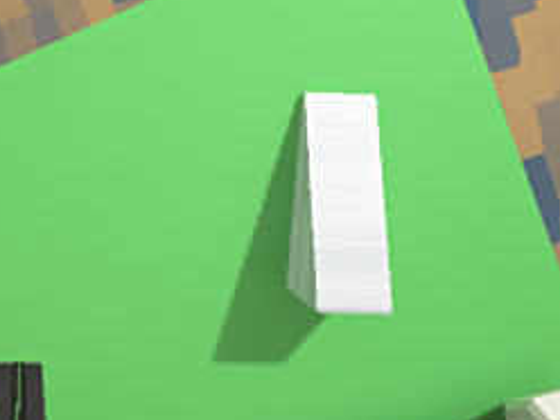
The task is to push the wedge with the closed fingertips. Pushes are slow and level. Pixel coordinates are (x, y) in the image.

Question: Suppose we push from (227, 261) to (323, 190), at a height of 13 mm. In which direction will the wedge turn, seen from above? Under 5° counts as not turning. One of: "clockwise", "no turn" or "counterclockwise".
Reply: clockwise

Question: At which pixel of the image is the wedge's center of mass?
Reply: (337, 225)

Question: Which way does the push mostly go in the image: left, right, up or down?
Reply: right
